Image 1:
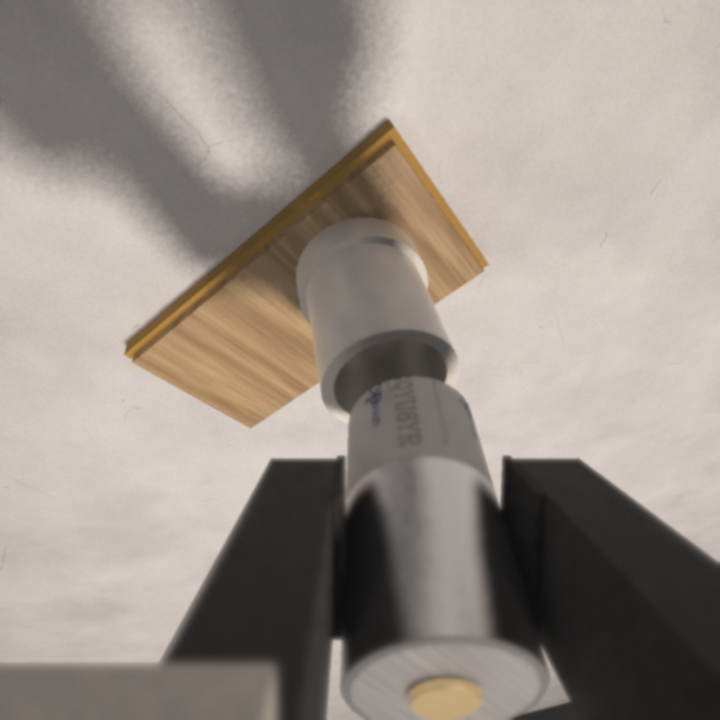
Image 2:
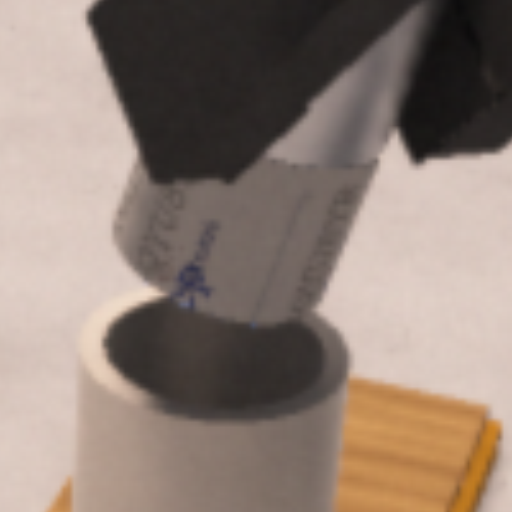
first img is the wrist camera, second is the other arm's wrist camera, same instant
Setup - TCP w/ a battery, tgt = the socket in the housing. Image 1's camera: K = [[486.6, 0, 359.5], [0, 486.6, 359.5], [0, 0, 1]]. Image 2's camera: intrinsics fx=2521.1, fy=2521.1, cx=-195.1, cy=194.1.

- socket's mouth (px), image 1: [391, 383]
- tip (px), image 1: [409, 425]
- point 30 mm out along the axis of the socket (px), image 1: [425, 499]
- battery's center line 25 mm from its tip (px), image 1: [422, 525]
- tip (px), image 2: [217, 259]
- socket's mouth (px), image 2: [213, 348]
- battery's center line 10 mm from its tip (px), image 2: [244, 190]
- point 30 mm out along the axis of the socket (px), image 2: [231, 127]
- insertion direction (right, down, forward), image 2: [0.01, 0.88, 0.47]
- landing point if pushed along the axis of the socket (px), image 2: [210, 354]
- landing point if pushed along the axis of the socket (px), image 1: [396, 380]
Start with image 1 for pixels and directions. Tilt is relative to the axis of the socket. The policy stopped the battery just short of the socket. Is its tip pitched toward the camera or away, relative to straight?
Its tip is pitched away from the camera.
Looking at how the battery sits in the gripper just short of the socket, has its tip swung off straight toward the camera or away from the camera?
Its tip has swung 13° away from the camera.
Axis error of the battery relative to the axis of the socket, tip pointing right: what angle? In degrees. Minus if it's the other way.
+7
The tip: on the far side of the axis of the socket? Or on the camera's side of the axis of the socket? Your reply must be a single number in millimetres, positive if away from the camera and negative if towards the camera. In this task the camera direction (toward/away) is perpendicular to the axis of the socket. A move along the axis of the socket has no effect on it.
-0.5
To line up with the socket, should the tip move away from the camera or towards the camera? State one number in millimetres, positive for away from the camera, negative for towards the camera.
+0.5
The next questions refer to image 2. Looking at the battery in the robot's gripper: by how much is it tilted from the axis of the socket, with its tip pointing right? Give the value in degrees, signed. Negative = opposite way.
-14
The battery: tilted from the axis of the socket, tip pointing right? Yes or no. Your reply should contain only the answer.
no
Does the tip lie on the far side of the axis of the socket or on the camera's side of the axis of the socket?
camera's side
